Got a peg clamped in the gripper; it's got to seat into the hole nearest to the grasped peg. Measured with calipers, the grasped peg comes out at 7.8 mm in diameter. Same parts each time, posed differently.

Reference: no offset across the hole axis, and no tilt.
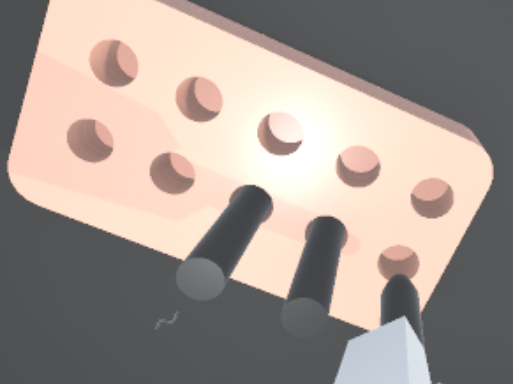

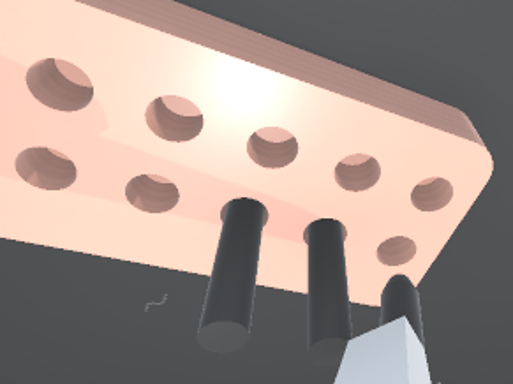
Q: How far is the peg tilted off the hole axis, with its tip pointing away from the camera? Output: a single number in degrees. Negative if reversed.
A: 17
